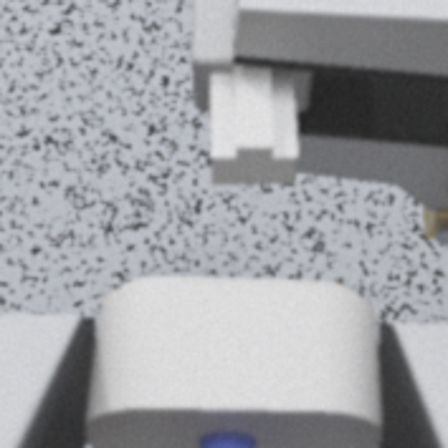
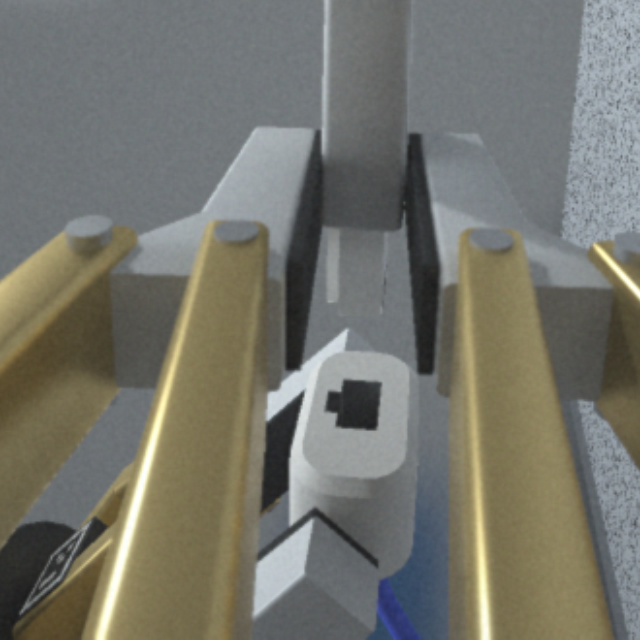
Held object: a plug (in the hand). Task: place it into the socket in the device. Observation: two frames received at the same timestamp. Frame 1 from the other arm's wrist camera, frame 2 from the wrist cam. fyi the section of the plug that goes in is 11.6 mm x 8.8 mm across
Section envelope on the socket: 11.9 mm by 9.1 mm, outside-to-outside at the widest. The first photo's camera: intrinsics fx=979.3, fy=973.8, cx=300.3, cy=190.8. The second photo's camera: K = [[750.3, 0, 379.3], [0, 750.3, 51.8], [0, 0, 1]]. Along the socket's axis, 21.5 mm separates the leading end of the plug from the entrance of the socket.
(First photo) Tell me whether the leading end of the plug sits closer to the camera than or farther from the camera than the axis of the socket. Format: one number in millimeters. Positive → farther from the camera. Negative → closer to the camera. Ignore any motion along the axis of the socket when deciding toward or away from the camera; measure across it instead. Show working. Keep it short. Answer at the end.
The first photo: tip at [254, 171], socket at [232, 310]
The second photo: tip at [363, 297], socket at [359, 403]
Let g be the gap along the axis, d the offset away from the first photo's camera, and s the offset to the right in the first photo
s ≈ 2.3 mm
In the first photo it looks 18.9 mm out along the axis: 0.89 g - 0.46 d = 18.9
In the second photo it looks 0.0 mm across the axis (right is positive): 1.0 d - 0.07 s = 0.0
Solving: g = 21.3 mm, d = 0.2 mm
=> 0.2
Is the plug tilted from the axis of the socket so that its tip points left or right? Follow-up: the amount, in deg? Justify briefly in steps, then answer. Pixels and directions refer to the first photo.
Tip at [254, 171]
10 mm back along its center line: [252, 114]
If it were straight, that would be at [255, 115]
The difference has a component of 3.1 px left
At about 7.03 px/mm, that's 3.1 / 7.03 = 0.4 mm
Its back end leans asin(0.4 / 10) = 2° that way, so its tip points right
=> 2 deg right
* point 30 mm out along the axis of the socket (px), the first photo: [239, 121]
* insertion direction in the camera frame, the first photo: [0.01, 0.82, -0.57]
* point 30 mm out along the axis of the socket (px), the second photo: [364, 241]
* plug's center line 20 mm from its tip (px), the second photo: [366, 177]
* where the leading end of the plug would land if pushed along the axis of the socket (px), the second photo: [359, 413]
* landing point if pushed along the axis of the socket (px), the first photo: [250, 311]
